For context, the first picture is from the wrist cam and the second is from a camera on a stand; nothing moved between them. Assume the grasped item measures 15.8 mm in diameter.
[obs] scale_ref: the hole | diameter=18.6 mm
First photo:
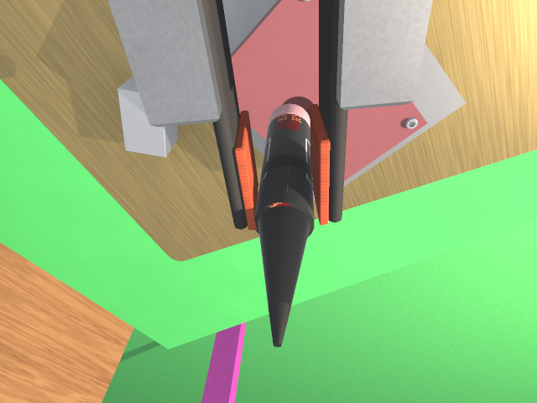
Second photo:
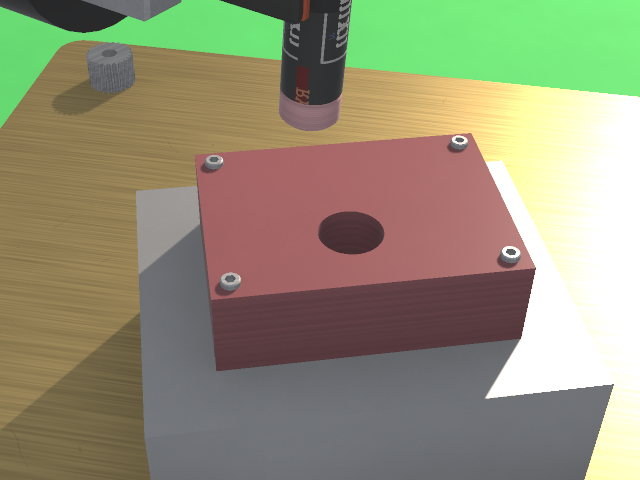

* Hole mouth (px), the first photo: (297, 115)
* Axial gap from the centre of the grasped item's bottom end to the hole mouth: 36 mm
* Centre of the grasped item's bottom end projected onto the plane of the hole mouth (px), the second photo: (307, 221)
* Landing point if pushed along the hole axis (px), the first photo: (291, 89)
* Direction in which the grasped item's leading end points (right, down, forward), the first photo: [0.07, -0.67, 0.74]
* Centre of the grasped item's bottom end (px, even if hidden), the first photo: (289, 121)

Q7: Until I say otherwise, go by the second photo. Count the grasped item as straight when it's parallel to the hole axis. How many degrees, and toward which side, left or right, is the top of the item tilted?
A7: 3 degrees, right
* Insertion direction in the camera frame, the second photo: [-0.02, 0.76, 0.65]
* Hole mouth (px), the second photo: (350, 232)

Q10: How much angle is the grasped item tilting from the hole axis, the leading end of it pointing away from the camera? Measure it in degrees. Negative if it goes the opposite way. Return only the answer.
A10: 2

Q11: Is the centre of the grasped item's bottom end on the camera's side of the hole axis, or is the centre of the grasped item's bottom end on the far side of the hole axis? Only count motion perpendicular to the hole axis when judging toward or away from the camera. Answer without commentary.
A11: Far side

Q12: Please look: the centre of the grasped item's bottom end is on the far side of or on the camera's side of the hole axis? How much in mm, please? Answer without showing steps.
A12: Far side, 4 mm
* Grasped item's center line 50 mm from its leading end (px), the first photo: (284, 211)
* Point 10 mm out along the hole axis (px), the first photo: (297, 123)
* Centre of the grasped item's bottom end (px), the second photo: (309, 115)
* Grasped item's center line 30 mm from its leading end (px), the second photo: (317, 12)

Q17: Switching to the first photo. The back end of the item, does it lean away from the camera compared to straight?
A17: Yes

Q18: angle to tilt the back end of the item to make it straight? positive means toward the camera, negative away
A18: +4°
